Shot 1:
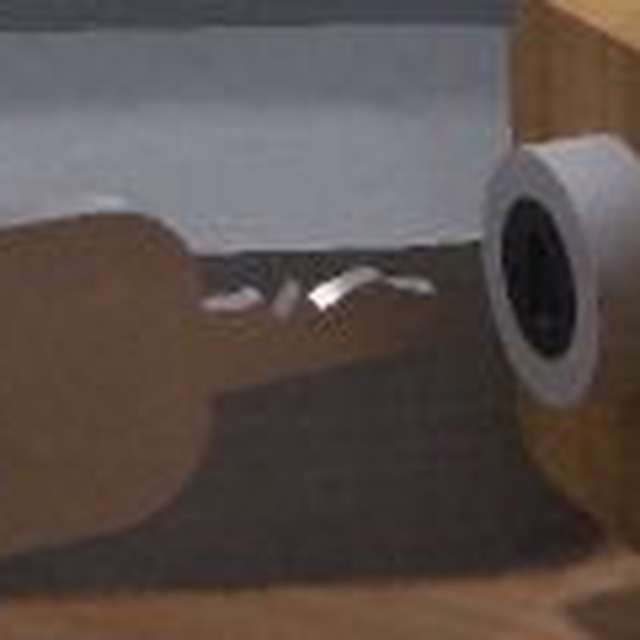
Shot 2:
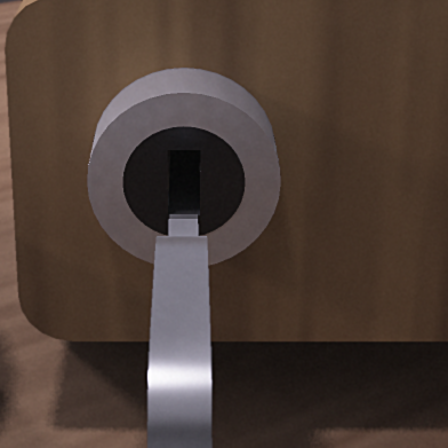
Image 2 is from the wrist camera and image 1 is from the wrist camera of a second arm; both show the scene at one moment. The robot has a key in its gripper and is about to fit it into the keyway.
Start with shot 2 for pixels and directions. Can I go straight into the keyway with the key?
Yes. It's lined up and straight, so push it straight in.
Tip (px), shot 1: (430, 297)
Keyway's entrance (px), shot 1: (538, 278)
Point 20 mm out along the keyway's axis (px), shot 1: (293, 327)
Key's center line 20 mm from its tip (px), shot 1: (175, 348)
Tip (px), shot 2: (183, 223)
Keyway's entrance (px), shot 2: (183, 182)
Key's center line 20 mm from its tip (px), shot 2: (182, 349)
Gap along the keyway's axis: 9.0 mm
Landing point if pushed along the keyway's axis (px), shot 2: (184, 181)
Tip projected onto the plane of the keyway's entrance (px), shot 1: (538, 276)
